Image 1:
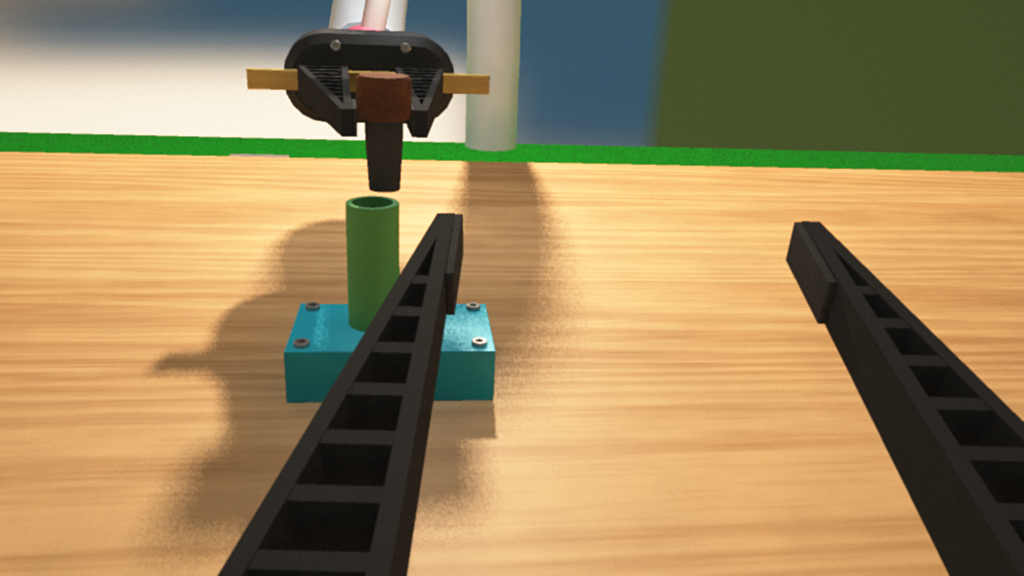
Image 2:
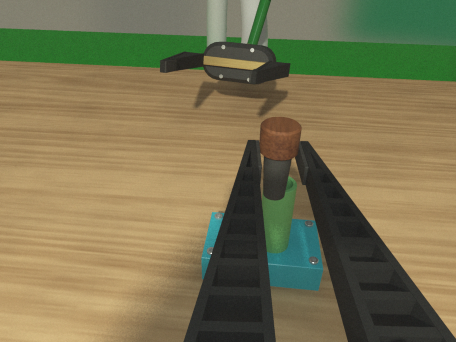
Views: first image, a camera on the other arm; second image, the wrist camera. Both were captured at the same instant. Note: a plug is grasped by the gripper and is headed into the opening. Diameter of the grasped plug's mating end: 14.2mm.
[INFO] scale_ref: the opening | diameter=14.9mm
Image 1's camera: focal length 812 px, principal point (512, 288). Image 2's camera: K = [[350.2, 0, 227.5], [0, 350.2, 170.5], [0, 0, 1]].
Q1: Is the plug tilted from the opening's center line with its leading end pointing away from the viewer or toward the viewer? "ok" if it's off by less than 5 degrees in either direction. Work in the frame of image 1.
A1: ok
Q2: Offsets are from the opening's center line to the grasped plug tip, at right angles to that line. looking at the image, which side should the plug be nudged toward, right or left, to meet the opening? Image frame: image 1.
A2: left
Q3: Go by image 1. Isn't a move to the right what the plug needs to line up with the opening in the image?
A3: No
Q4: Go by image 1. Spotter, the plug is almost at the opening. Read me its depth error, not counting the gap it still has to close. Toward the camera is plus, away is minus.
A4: -13.5 mm
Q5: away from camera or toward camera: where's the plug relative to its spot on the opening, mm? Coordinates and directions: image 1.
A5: away from camera, 13.5 mm
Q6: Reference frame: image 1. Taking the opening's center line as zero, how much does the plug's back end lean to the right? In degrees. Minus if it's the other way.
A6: 0
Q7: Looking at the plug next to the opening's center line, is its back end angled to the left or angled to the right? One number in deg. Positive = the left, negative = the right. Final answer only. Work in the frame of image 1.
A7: 0
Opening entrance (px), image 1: (372, 202)
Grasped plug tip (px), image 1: (384, 188)
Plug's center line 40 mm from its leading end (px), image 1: (383, 80)
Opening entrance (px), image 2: (280, 182)
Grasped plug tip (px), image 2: (273, 193)
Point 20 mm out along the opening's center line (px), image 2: (283, 152)
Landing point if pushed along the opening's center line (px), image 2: (273, 196)
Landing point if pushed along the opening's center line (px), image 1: (384, 192)
